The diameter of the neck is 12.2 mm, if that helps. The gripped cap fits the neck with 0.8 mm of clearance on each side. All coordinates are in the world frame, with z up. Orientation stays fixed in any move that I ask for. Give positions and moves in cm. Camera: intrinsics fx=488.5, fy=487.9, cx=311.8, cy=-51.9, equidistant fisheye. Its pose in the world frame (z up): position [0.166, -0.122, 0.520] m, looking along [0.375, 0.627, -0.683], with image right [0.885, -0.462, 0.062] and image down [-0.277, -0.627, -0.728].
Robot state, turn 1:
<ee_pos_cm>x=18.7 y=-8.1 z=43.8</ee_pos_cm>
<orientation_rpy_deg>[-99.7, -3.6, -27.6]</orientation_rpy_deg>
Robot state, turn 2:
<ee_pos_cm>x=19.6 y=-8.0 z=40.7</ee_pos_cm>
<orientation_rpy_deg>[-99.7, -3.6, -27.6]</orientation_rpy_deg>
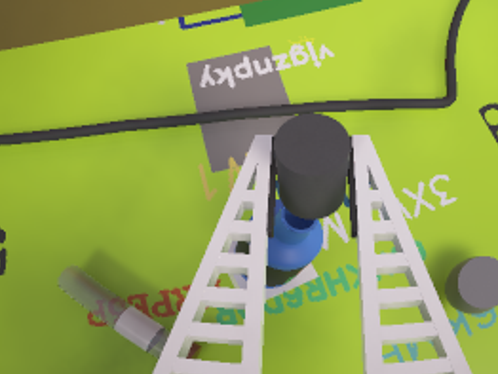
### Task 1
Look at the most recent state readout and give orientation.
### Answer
[-99.7, -3.6, -27.6]
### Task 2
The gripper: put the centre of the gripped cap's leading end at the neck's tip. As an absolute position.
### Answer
x=19.4 y=-7.9 z=38.2
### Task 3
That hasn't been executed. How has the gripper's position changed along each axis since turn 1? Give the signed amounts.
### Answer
x=0.9 y=0.1 z=-3.1
